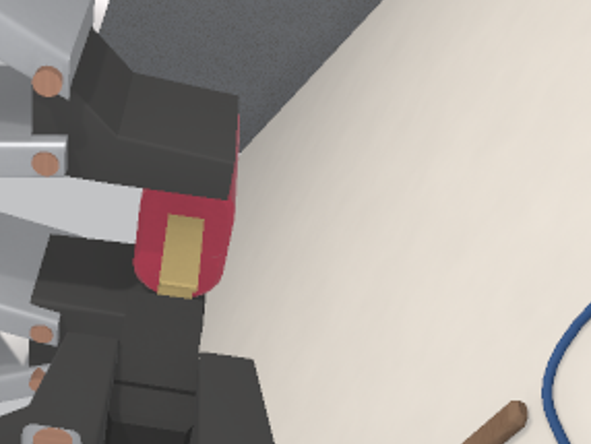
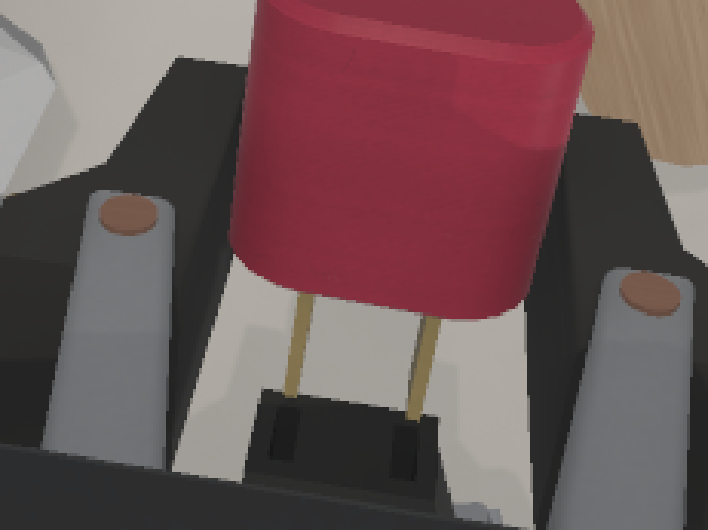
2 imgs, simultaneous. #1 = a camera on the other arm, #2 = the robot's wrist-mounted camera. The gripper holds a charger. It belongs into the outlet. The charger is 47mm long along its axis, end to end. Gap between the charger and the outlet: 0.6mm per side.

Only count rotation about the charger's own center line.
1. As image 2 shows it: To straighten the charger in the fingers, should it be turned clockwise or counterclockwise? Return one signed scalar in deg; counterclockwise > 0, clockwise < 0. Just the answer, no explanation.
0
